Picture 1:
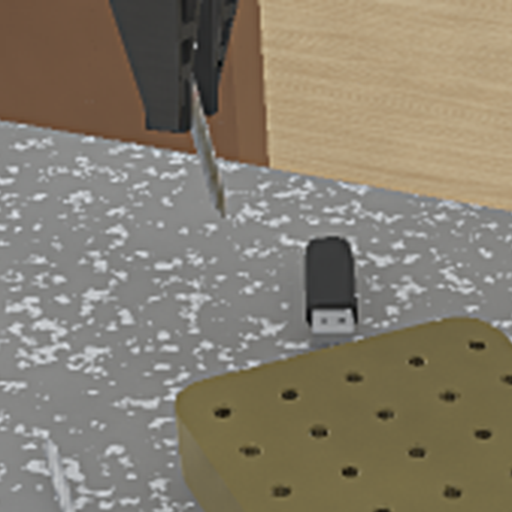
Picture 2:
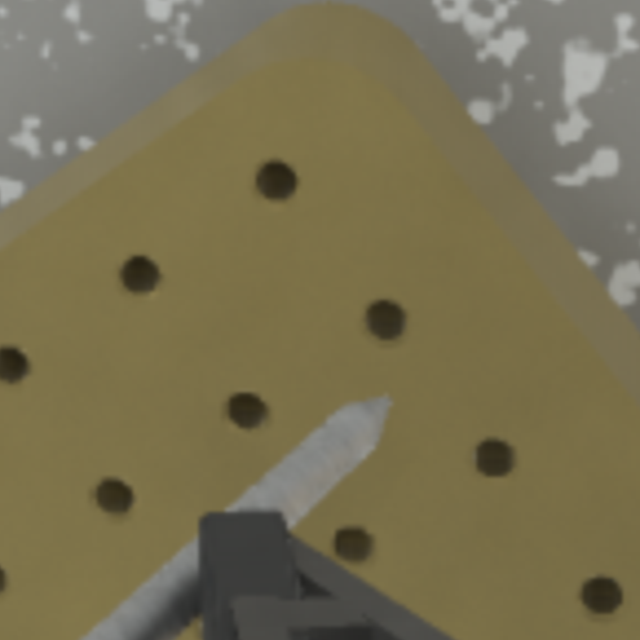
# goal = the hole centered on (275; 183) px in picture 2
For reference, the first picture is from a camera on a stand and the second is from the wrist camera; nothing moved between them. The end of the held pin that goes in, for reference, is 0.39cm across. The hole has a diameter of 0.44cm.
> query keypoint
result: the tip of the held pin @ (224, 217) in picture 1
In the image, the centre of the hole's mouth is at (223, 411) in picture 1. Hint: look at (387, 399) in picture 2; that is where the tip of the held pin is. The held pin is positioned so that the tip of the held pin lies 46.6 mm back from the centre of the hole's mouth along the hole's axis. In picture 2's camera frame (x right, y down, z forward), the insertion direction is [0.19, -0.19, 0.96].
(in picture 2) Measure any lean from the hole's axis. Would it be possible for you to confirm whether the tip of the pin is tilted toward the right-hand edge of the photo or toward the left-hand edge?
It is tilted toward the right-hand edge.

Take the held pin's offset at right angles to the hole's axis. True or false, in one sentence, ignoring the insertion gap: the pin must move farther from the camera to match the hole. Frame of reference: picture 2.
True, it must move farther from the camera.

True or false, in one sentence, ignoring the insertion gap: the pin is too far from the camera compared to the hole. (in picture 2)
False, it is not too far from the camera.

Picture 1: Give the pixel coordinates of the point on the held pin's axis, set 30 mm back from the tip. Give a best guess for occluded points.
(198, 124)

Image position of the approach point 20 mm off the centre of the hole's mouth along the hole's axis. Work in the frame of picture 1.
(216, 344)

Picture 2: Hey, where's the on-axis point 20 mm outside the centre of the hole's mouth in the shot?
(250, 259)

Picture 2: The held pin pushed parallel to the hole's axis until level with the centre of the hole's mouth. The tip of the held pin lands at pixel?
(417, 189)

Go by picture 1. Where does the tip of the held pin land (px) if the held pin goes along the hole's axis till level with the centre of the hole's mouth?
(237, 380)

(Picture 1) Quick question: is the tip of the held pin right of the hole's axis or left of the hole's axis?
right

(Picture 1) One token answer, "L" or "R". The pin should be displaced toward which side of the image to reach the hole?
L

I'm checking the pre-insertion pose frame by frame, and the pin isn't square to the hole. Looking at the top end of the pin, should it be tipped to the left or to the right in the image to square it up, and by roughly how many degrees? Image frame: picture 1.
To the right, about 8°

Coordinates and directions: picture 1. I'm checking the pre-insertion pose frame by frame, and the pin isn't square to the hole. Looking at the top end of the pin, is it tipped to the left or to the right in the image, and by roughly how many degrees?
To the left, about 8°
